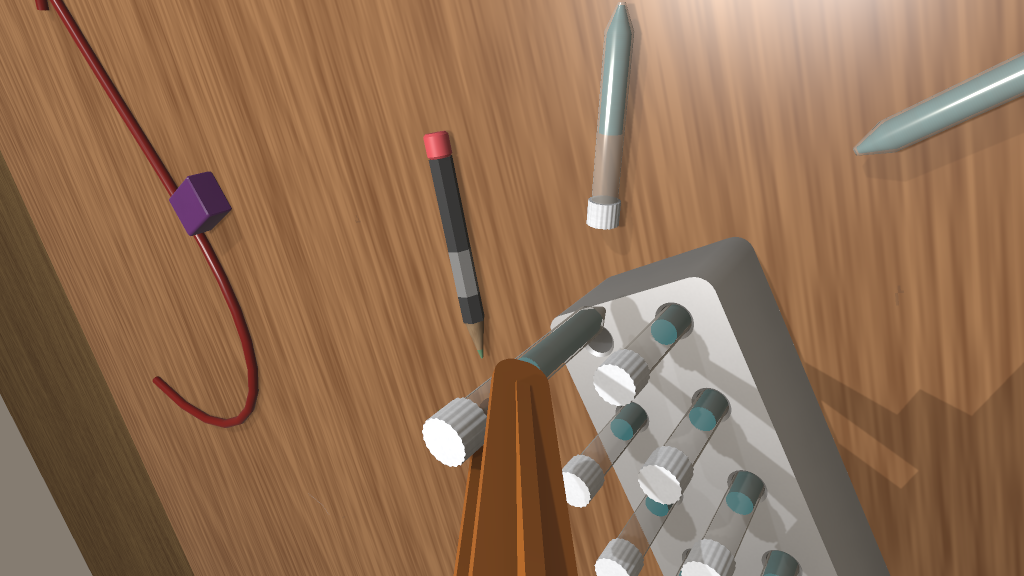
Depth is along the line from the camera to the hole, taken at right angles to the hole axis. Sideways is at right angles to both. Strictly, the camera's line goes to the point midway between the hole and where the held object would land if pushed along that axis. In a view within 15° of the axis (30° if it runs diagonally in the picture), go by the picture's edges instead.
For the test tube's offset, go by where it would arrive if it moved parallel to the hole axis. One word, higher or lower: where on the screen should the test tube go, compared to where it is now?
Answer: lower

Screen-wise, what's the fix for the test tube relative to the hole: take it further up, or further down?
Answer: Take it further down on the screen.

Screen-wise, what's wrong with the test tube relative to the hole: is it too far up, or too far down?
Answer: It's too far up on the screen.

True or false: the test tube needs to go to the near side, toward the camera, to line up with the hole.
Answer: False

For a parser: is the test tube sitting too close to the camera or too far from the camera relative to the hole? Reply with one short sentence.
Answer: It is too close to the camera.

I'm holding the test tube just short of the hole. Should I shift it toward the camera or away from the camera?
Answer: I should shift it away from the camera.
